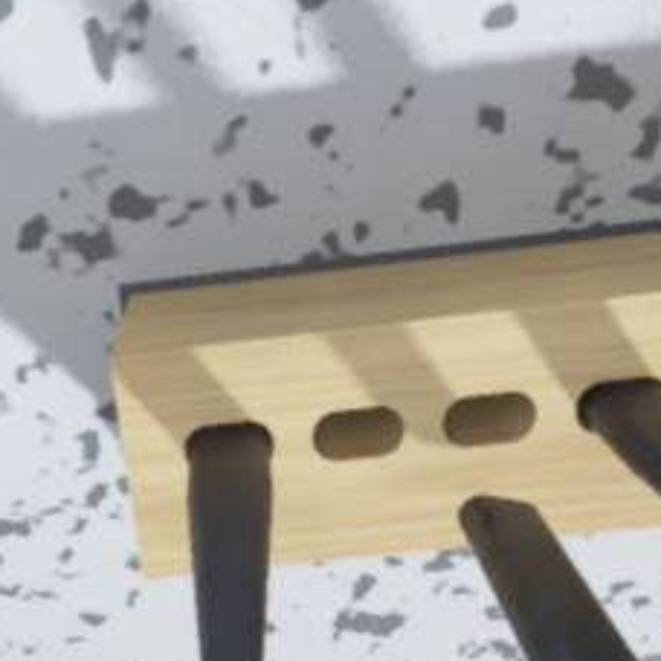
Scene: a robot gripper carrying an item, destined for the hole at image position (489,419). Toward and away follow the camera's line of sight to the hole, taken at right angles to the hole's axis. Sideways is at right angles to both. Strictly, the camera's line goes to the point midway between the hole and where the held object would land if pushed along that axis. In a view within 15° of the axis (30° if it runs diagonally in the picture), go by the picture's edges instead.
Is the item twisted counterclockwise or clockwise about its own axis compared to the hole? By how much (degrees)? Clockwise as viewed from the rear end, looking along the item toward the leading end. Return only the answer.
clockwise, 15 degrees
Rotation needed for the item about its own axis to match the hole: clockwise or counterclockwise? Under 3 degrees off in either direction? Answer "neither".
counterclockwise
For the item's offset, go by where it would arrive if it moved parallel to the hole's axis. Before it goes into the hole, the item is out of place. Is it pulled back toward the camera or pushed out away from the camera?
Pushed out
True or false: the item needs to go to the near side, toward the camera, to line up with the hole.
True
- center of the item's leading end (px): x=492, y=507
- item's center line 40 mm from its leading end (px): x=567, y=636
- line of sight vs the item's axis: 22 degrees
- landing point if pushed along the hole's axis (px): x=481, y=486
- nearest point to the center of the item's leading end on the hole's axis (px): x=501, y=438
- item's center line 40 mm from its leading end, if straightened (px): x=565, y=638
